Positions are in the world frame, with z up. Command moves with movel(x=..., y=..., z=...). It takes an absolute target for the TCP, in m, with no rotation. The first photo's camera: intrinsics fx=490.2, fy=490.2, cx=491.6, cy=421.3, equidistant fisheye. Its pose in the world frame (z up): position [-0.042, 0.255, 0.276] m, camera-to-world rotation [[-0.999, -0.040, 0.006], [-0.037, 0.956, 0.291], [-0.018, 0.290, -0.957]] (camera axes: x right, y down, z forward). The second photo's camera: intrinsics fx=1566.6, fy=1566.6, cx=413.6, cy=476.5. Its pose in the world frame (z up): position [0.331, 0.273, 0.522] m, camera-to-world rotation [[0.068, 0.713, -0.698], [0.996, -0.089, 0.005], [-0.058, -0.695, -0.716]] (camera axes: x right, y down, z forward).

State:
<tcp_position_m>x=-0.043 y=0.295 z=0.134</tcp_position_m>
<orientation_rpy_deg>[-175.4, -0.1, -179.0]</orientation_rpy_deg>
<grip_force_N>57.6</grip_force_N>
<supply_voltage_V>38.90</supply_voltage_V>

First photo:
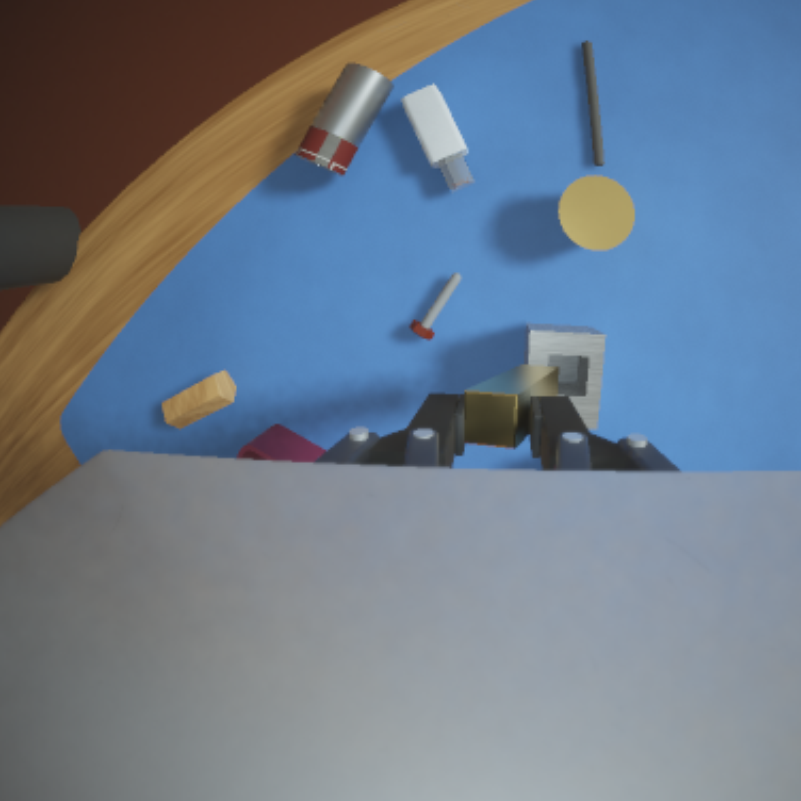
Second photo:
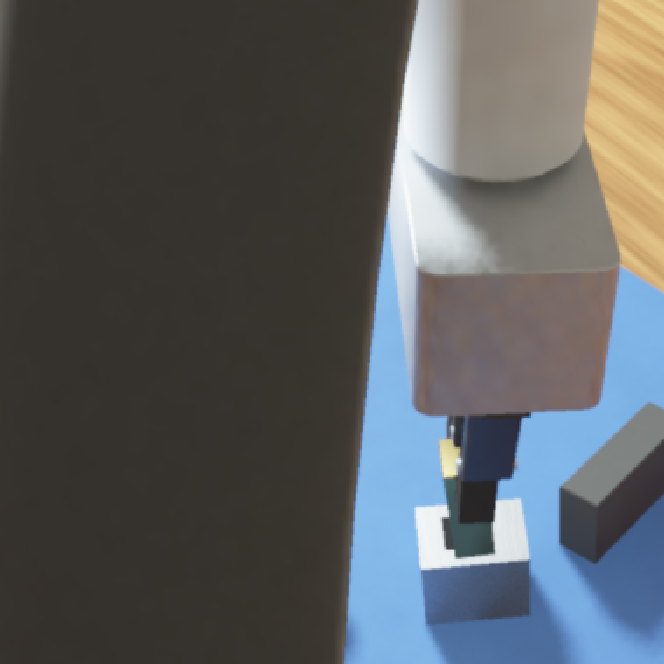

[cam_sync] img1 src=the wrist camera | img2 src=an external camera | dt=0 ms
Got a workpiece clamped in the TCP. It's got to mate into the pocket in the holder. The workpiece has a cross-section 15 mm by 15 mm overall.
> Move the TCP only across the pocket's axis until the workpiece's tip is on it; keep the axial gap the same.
movel(x=-0.055, y=0.293, z=0.134)

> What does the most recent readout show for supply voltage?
38.90 V

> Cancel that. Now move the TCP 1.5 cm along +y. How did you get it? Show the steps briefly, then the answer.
Now at x=-0.043 y=0.295 z=0.134
Move by x=0.000 y=0.015 z=0.000
x: -0.043 + 0.000 = -0.043
y: 0.295 + 0.015 = 0.310
z: 0.134 + 0.000 = 0.134
=> movel(x=-0.043, y=0.310, z=0.134)
